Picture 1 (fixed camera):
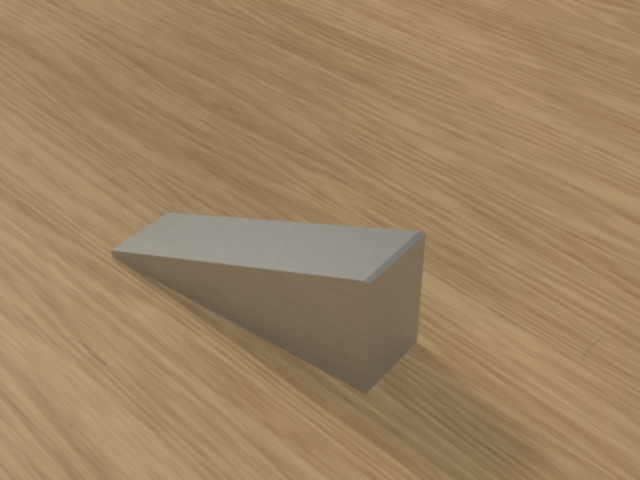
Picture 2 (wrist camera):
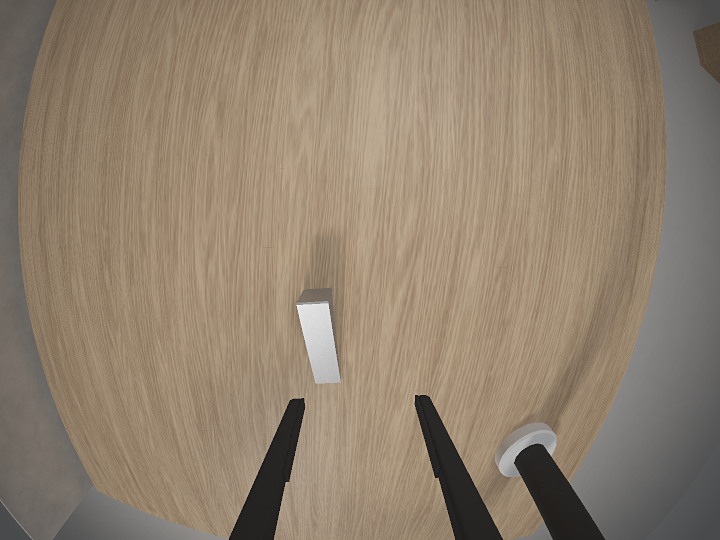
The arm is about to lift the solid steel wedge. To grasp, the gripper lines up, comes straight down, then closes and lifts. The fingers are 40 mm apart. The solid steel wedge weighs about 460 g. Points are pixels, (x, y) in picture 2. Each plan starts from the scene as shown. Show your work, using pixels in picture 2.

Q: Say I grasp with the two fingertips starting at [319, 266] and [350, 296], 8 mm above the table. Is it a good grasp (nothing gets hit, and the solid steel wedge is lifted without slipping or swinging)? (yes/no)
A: Way in: clear.
Between the pads: nothing. They close 6 mm to the side of it.
Answer: no

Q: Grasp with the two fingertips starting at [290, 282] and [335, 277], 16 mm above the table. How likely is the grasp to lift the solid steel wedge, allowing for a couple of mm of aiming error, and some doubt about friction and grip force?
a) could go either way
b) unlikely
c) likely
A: Way in: clear.
Between the pads: nothing. They close 9 mm to the side of it.
Answer: b

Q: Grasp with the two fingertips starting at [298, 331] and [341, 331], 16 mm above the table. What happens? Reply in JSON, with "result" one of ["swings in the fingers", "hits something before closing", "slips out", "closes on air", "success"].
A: Way in: clear.
The fingers overlap it by 12 mm from their tips.
Width at the pads: 26 mm
Once gripped, the pads press on it head-on.
Weight: about 460 g
Center of mass: [320, 330], 1 mm horizontally from the middle of where it's gripped
The pads can hold that.
Answer: {"result": "success"}

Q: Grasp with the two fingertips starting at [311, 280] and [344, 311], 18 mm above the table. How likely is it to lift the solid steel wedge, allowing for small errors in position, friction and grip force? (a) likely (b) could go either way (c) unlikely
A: Way in: clear.
The fingers overlap it by 22 mm from their tips.
They meet a corner or a slope.
That's too steep for friction to hold.
Answer: c

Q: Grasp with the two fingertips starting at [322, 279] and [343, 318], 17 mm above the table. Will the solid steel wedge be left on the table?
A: Way in: clear.
The fingers overlap it by 23 mm from their tips.
They meet a corner or a slope.
That's too steep for friction to hold.
Answer: Yes
